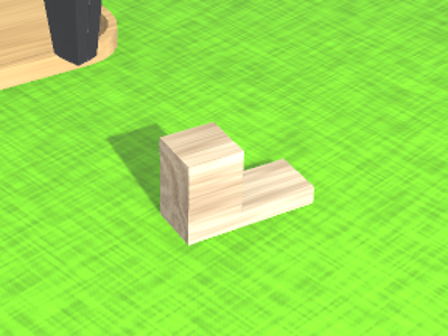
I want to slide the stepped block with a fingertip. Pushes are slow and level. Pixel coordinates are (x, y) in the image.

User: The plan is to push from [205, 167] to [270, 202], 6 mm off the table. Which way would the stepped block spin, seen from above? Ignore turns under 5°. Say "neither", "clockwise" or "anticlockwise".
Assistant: clockwise
